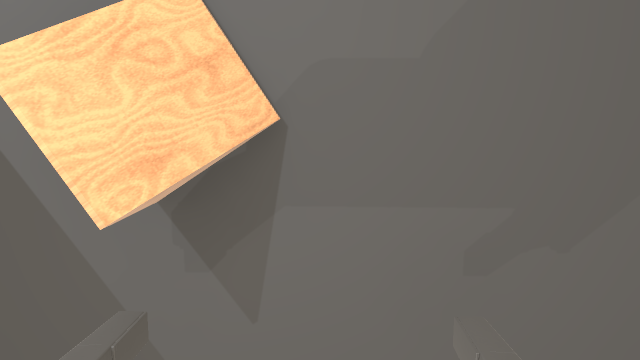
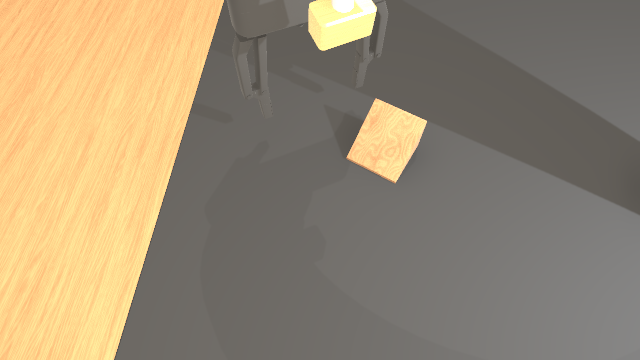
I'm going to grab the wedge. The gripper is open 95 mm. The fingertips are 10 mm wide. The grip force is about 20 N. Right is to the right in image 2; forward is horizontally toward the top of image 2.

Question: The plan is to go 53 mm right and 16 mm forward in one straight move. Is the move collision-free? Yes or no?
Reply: Yes
